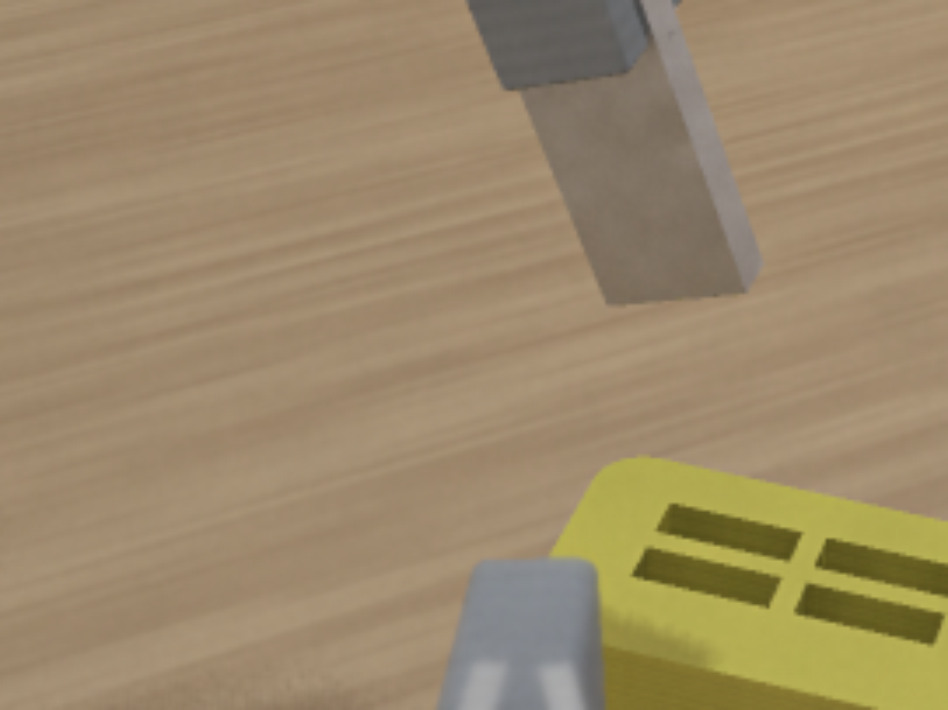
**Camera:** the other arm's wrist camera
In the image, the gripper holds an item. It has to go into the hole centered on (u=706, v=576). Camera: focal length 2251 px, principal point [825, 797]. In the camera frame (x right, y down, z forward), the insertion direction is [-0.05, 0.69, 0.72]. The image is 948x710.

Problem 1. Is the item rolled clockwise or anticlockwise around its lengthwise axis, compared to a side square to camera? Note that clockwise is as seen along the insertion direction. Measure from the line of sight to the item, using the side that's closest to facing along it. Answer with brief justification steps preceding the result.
Across its tip, its midline runs from [617, 293] to [756, 279]
Square to the camera, that would run from [612, 315] to [759, 258]
So it's rolled about 31° clockwise
Final answer: Clockwise
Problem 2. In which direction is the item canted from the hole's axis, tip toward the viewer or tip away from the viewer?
Toward
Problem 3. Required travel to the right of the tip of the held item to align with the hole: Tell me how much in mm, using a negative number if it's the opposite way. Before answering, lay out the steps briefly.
Tip at [685, 286], hole at [706, 576]
Gap along the axis ≈ 48.1 mm
Pushed straight in, it lands at [682, 567]
Its miss has a component of 24.5 px to the left
Scale that way ≈ 6.86 px/mm
Offset = 24.5 / 6.86 = 3.6 mm
Final answer: 3.6
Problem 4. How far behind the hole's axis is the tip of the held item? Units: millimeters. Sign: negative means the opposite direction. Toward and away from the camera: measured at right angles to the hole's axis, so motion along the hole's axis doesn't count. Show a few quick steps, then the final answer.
Tip at [685, 286], hole at [706, 576]
Gap along the axis ≈ 48.1 mm
Pushed straight in, it lands at [682, 567]
Its miss has a component of 8.5 px away from the viewer
Scale that way ≈ 4.47 px/mm
Offset = 8.5 / 4.47 = 1.9 mm
Final answer: 1.9
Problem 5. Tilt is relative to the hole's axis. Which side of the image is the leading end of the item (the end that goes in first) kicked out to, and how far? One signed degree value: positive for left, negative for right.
-20°
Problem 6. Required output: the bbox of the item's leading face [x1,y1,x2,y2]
[607, 265, 764, 307]
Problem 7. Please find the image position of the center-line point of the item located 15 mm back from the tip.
[646, 184]
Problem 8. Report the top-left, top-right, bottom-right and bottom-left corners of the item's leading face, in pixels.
[626, 278], [764, 265], [747, 294], [607, 307]
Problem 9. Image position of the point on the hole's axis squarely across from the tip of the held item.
[712, 295]
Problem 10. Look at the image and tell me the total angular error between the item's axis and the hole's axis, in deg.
20 degrees
